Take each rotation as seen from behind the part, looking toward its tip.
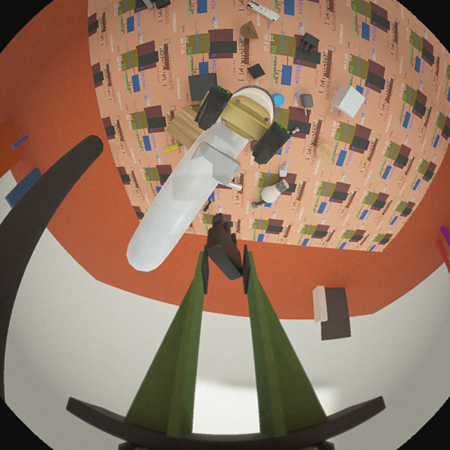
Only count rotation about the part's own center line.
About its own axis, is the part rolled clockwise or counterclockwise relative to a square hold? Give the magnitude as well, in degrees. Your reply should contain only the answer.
30° counterclockwise
